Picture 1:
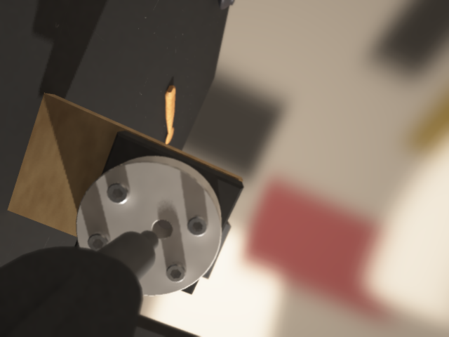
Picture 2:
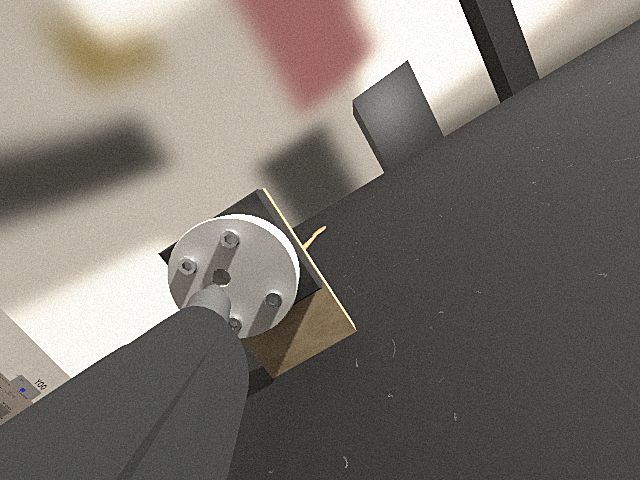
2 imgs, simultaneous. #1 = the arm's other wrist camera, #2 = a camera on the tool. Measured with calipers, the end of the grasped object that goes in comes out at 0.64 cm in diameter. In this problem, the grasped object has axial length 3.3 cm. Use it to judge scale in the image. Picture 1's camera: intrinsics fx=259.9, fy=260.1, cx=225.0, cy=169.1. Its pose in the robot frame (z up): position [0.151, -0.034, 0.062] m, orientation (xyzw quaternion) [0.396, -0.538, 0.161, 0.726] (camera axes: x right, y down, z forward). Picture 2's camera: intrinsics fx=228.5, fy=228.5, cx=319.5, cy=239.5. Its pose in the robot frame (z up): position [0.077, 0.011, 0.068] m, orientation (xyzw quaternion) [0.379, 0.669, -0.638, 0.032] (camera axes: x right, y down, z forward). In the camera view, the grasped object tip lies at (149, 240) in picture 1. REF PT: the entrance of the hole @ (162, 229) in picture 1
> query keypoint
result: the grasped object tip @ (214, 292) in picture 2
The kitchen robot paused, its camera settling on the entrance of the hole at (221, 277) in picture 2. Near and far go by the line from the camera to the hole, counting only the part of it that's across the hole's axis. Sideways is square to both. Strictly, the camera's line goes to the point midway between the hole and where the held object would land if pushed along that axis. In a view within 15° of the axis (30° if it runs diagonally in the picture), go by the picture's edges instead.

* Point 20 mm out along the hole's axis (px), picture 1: (145, 262)
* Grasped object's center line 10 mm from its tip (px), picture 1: (129, 257)
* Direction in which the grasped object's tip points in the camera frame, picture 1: [0.24, -0.19, 0.95]
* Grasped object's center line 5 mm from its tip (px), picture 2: (211, 301)
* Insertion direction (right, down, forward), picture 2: [-0.03, -0.20, 0.98]
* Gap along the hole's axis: 9.1 mm
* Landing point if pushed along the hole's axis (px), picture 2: (224, 282)
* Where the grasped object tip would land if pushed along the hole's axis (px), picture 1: (156, 227)

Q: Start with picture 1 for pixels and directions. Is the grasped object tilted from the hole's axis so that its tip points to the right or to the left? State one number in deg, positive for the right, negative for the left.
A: 14

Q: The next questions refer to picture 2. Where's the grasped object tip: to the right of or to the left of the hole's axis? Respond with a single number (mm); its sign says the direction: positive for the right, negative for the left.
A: 1.1

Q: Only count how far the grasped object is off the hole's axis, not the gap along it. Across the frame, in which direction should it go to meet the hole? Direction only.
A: left
